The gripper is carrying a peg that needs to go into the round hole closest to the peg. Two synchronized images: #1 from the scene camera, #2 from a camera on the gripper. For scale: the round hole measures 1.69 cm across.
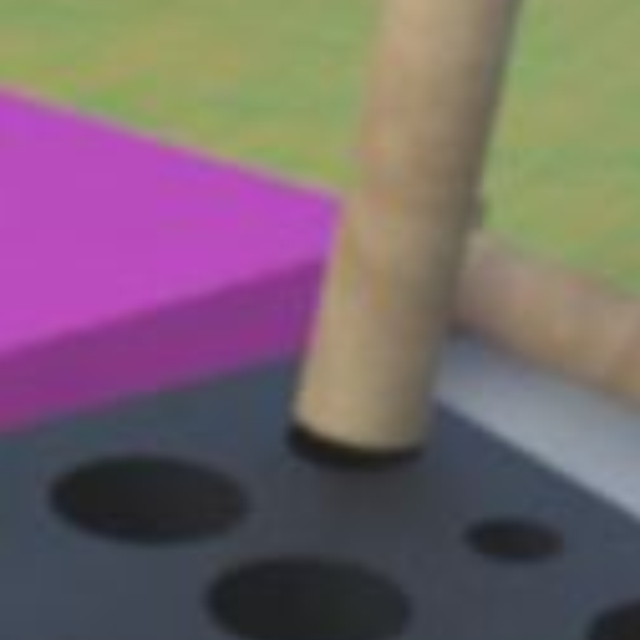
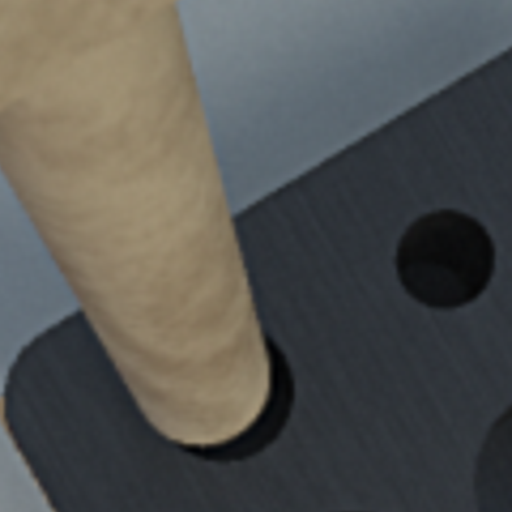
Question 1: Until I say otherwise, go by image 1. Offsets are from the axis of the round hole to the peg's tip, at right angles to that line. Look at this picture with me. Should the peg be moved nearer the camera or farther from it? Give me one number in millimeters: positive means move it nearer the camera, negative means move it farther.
+2.7 mm

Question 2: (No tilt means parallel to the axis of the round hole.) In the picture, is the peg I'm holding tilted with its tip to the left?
Yes

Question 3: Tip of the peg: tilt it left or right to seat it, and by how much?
Right by 7°

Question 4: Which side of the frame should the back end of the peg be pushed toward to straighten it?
Left

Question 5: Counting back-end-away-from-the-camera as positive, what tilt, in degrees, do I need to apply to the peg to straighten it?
-6 degrees

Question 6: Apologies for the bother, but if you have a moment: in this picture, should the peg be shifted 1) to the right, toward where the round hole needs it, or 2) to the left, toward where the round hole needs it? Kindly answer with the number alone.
2

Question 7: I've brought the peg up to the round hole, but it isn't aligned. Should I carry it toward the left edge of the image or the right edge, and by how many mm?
The left edge, 0.8 mm

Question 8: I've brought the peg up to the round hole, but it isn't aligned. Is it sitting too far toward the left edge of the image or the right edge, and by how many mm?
The right edge, 0.8 mm
